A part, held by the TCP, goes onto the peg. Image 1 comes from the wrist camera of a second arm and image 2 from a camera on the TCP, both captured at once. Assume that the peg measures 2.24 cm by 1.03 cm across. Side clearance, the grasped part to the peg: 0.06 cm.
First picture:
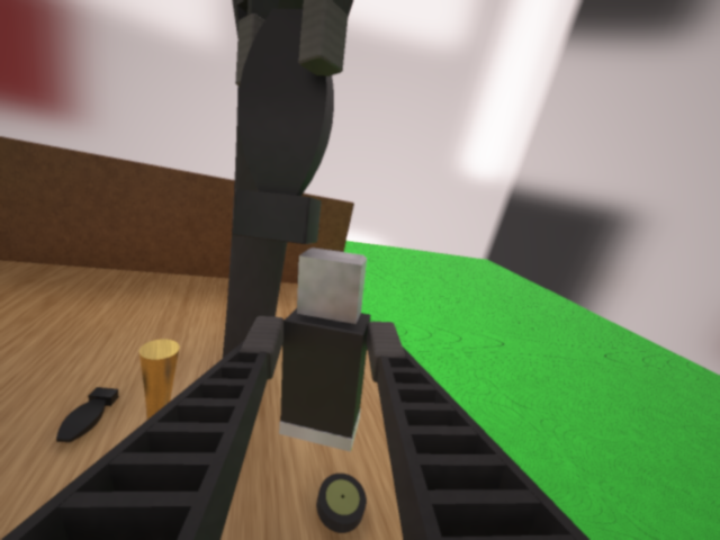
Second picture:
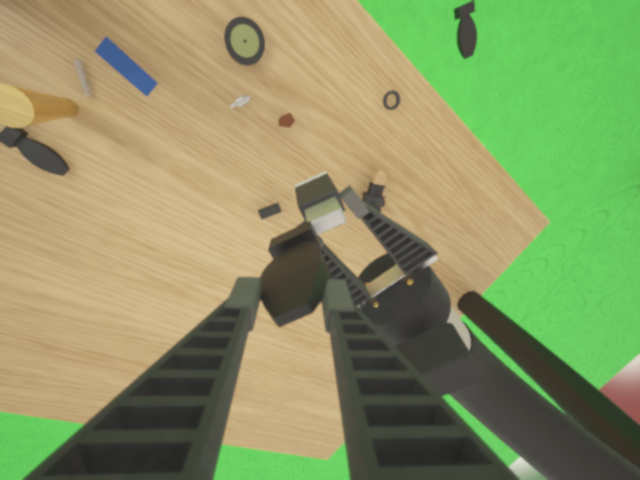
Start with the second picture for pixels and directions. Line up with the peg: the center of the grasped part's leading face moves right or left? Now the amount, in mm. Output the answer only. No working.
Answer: right, 22 mm
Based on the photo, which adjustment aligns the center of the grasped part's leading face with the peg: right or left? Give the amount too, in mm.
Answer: right, 22 mm
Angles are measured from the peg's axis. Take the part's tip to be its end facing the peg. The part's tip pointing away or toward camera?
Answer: away
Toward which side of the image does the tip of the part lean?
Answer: Right
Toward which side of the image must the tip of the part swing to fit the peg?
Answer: Left
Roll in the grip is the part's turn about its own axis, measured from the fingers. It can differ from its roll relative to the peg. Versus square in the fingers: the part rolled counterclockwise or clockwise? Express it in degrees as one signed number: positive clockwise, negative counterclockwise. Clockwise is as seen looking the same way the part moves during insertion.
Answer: -29
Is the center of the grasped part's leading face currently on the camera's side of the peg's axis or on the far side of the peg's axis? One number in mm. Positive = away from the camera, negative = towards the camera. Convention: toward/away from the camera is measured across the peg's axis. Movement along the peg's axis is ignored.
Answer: 5
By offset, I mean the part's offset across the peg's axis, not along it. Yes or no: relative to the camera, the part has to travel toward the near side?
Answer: Yes
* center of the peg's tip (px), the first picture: (334, 253)
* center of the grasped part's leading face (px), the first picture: (276, 238)
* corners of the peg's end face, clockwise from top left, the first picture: (304, 251), (311, 247), (362, 254), (358, 259)
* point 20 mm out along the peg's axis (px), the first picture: (338, 196)
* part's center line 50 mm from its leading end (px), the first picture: (288, 94)
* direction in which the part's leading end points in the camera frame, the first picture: [-0.12, 0.98, 0.14]
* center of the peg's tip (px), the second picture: (327, 223)
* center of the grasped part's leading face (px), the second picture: (295, 240)
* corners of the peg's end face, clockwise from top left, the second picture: (310, 225), (340, 211), (344, 222), (315, 234)
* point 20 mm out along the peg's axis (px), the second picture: (333, 238)
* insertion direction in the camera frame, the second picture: [-0.12, -0.45, 0.88]
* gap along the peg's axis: 3 mm
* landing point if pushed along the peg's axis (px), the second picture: (295, 238)
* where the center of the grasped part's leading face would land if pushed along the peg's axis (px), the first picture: (276, 245)
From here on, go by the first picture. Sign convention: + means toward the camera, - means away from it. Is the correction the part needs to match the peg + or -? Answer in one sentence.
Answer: The correction is +.
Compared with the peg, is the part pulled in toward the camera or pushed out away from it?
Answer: Pushed out
